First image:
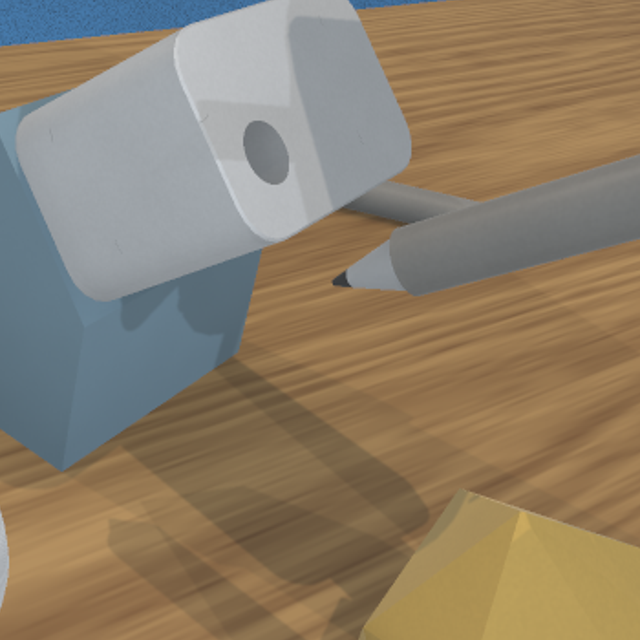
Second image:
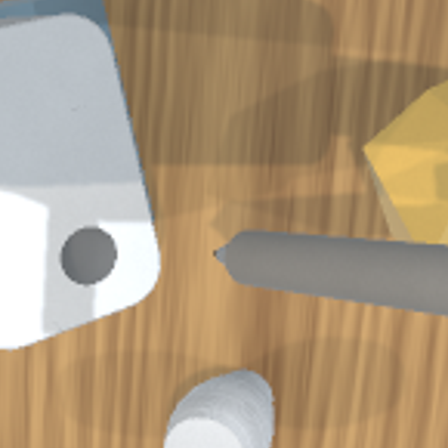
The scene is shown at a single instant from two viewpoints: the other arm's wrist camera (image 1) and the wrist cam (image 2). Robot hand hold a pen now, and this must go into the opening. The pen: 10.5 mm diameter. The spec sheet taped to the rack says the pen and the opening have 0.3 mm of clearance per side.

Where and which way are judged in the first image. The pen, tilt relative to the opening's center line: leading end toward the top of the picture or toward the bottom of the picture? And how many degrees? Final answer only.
1° up
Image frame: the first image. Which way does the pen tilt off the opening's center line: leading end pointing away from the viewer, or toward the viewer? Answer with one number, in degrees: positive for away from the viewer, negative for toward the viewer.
-5
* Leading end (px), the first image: (333, 282)
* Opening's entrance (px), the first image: (266, 152)
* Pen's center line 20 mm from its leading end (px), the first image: (450, 250)
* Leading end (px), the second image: (215, 253)
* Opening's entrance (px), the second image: (89, 256)
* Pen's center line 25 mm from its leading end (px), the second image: (282, 261)
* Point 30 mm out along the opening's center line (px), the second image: (157, 281)
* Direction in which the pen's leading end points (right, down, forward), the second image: [-0.62, 0.01, 0.78]
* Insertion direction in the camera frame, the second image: [-0.61, -0.08, 0.79]
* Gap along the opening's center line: 0.0061 m
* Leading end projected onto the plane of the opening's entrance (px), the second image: (201, 249)
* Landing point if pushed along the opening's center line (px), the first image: (303, 292)
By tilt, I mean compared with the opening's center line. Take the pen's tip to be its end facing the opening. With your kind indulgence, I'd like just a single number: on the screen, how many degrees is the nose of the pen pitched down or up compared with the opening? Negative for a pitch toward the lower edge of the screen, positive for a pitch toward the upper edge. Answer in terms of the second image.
-5°
